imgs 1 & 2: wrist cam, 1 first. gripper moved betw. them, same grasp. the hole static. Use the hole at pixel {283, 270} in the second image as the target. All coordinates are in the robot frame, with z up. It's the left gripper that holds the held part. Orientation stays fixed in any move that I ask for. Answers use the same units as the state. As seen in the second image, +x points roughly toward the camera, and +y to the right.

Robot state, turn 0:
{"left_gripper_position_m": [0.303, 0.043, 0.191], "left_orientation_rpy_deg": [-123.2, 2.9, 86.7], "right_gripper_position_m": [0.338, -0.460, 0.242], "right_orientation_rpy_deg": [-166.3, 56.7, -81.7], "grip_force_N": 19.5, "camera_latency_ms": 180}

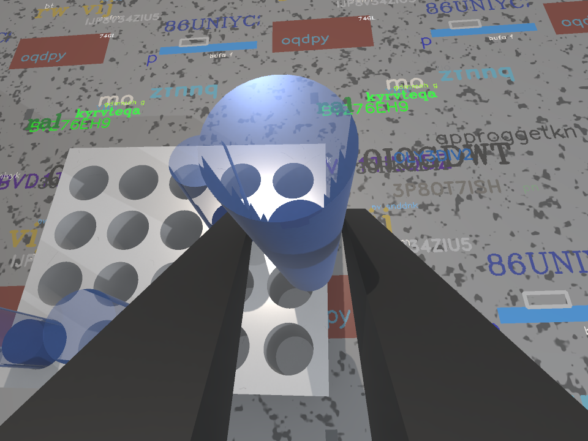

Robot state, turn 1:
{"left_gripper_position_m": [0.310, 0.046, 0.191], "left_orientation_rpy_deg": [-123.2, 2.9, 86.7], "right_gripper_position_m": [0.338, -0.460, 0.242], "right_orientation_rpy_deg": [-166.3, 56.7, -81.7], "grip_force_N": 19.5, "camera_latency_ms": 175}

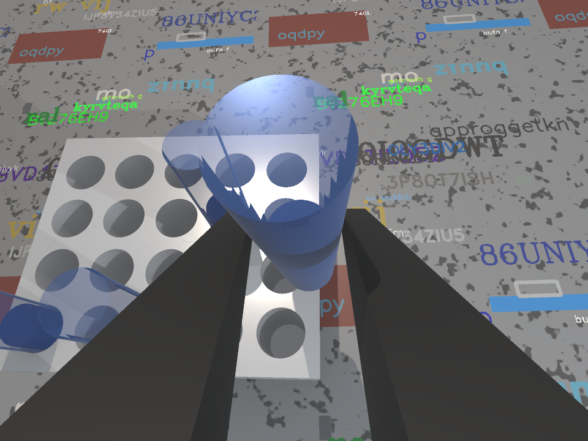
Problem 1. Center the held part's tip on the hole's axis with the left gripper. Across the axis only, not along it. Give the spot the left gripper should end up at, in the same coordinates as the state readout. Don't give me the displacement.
[0.306, 0.033, 0.191]
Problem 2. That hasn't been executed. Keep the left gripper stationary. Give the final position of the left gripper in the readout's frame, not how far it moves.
[0.310, 0.046, 0.191]
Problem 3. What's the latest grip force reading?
19.5 N
